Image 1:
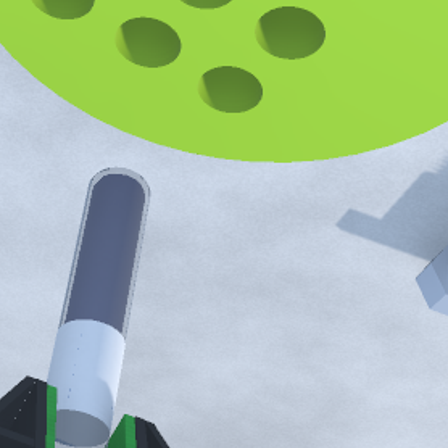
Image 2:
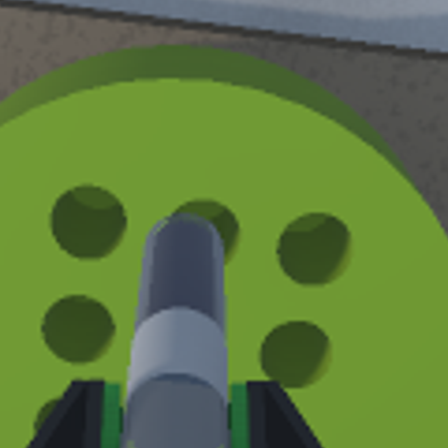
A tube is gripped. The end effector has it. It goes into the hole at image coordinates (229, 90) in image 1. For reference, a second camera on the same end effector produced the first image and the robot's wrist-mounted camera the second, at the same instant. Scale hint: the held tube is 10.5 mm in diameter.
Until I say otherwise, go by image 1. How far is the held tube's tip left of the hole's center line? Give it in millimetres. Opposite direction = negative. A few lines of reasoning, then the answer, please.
Tip at (120, 186), hole at (229, 90)
Gap along the axis ≈ 26.7 mm
Pushed straight in, it lands at (147, 72)
Its miss has a component of 84.4 px left
Scale that way ≈ 5.57 px/mm
Offset = 84.4 / 5.57 = 15.2 mm
So: 15.2
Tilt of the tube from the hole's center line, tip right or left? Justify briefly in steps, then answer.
Tip at (120, 186)
30 mm back along its center line: (92, 331)
If it were straight, that would be at (85, 335)
The difference has a component of 6.8 px right
At about 6.49 px/mm, that's 6.8 / 6.49 = 1.0 mm
Its tail end leans asin(1.0 / 30) = 2° that way, so its tip points left
So: left
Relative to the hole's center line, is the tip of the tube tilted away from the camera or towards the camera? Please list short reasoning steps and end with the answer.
If it were straight, the tube would be seen about 52° from end-on
It's seen about 49° from end-on
Its tail end leans 52 - 49 = 3° towards the camera, so its tip points away from the camera
So: away
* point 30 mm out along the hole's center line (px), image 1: (206, 220)
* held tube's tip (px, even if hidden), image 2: (183, 248)
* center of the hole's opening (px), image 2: (88, 223)
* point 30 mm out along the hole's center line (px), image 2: (74, 289)
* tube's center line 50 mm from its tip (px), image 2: (175, 433)
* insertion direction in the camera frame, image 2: [0.02, -0.47, 0.88]
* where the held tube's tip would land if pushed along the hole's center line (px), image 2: (183, 194)
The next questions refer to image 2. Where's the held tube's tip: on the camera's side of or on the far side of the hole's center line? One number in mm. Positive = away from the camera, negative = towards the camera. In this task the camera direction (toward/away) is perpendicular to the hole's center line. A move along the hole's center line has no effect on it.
-6.2
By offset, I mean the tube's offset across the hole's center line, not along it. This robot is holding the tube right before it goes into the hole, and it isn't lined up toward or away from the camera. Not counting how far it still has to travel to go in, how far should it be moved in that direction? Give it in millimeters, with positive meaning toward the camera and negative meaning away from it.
-6.2 mm
